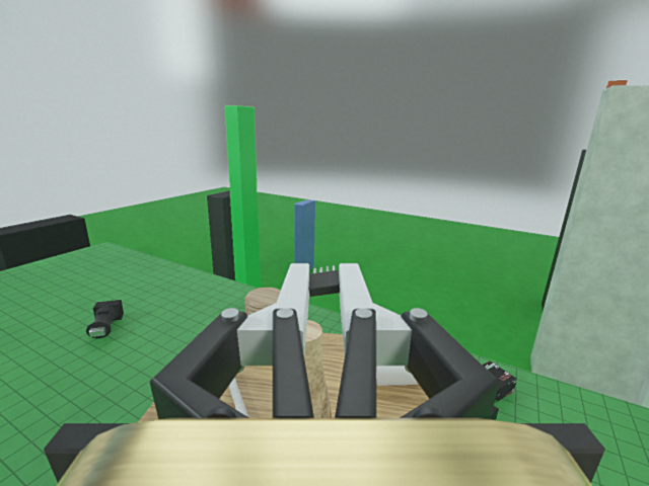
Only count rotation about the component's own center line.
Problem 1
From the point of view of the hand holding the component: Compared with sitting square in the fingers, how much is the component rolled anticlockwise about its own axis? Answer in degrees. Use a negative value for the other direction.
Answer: +8.7
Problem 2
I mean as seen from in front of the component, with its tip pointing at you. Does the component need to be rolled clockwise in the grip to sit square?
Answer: No
